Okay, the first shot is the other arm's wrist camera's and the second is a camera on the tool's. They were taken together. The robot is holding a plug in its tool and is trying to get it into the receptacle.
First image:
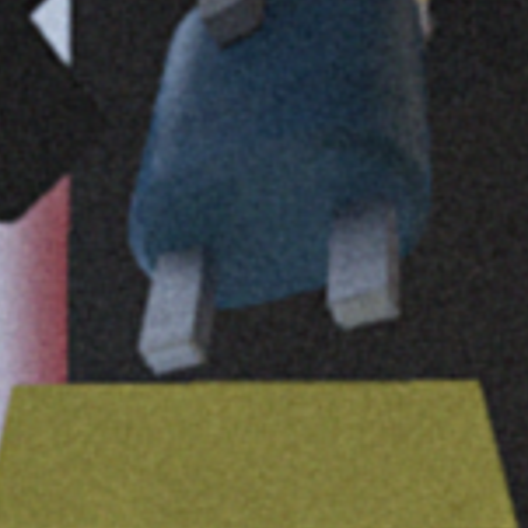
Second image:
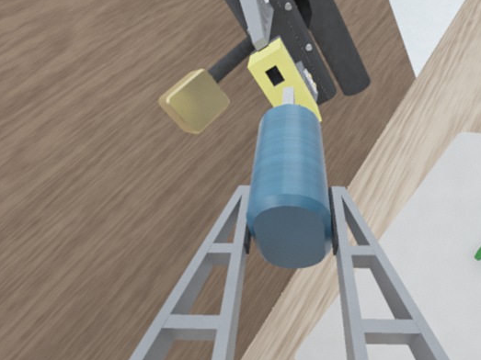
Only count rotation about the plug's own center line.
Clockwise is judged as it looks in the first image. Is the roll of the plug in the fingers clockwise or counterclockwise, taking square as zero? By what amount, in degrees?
clockwise, 7°
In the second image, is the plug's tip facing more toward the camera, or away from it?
away
